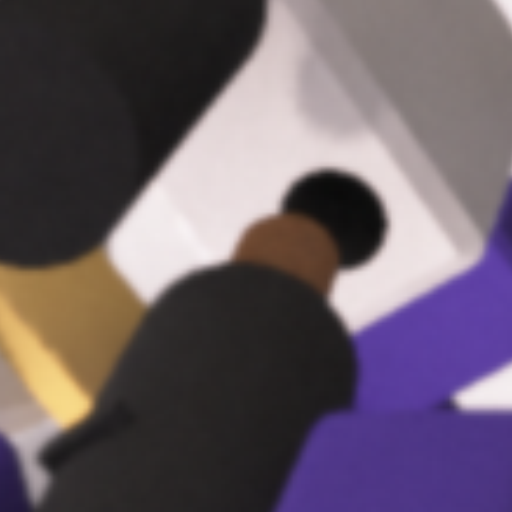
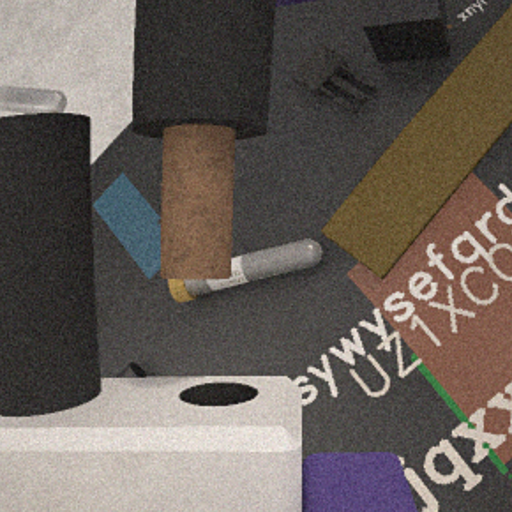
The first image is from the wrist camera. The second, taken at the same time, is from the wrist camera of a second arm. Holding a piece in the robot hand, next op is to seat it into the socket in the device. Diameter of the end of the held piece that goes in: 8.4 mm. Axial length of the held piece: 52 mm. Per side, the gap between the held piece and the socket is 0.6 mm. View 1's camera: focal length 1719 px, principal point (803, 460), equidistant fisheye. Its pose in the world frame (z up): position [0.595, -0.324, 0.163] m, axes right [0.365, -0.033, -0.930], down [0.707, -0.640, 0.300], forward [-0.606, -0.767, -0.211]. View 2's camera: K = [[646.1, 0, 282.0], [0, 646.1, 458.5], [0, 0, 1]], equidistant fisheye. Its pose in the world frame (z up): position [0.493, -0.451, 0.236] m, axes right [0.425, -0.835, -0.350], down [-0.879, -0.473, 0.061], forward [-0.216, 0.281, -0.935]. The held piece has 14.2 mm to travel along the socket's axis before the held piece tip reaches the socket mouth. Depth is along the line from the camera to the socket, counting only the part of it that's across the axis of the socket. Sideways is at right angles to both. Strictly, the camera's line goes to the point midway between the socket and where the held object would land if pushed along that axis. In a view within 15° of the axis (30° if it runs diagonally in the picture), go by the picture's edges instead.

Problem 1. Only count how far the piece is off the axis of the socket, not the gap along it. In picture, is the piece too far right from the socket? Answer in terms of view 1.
No
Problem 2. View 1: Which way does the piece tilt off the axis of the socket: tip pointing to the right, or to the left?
left
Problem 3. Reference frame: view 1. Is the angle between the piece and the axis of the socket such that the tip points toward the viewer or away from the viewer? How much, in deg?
away, 3°
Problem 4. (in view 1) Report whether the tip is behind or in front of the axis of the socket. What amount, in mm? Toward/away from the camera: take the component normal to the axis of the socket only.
in front, 2.1 mm
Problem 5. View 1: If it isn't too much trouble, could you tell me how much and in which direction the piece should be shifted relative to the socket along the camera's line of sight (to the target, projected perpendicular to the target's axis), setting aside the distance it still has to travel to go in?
2.1 mm away from the camera
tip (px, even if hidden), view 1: (286, 260)
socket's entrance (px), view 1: (333, 221)
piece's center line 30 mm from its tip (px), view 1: (212, 455)
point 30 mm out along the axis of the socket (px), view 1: (239, 387)
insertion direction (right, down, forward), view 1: [-0.02, -0.51, 0.86]
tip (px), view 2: (195, 277)
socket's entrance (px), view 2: (218, 393)
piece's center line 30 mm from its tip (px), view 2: (203, 35)
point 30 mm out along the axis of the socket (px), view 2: (210, 143)
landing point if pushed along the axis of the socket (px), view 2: (200, 390)
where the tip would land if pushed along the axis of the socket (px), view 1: (328, 192)
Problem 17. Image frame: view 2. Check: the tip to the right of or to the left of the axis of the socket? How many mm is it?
left, 2.2 mm
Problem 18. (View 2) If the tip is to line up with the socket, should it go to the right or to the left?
right
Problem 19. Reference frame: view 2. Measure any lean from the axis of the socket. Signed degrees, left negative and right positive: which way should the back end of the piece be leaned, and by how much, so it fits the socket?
-3°
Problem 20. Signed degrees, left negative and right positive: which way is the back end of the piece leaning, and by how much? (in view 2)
+3°
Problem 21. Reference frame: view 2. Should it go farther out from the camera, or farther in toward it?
Farther in toward the camera, 1.5 mm.
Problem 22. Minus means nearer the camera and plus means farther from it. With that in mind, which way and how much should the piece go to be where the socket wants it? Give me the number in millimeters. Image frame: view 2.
-1.5 mm
